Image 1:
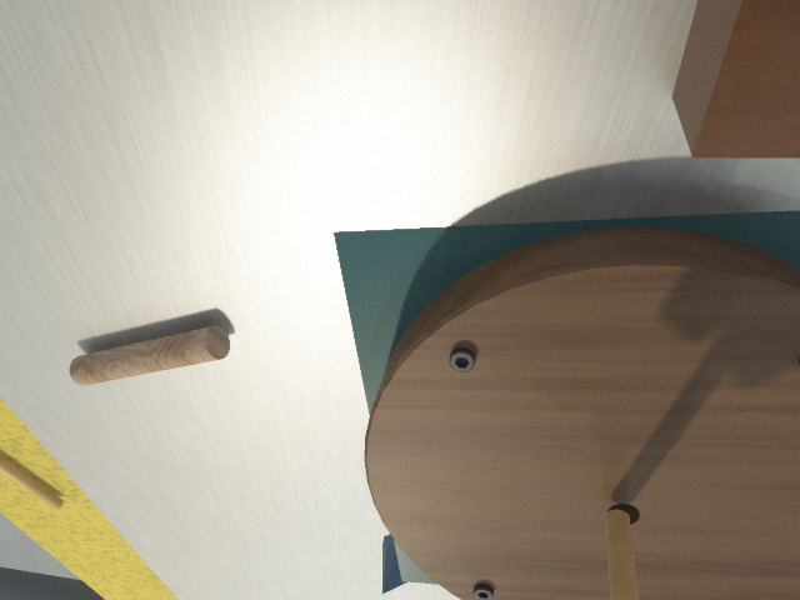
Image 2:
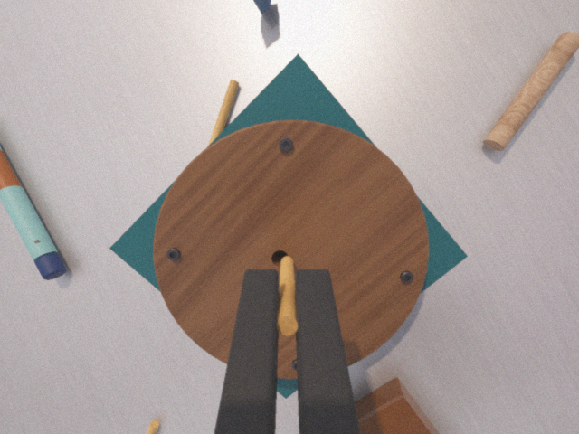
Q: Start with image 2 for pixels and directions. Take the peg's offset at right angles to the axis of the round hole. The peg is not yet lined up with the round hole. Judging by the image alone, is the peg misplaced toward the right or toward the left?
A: Toward the right

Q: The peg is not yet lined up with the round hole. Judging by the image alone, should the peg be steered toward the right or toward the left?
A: Toward the left

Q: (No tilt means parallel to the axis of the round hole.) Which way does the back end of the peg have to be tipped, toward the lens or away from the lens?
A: Away from the lens

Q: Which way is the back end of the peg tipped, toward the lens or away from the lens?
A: Toward the lens

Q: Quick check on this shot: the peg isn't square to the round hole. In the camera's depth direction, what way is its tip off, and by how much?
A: Away from the camera, 5°
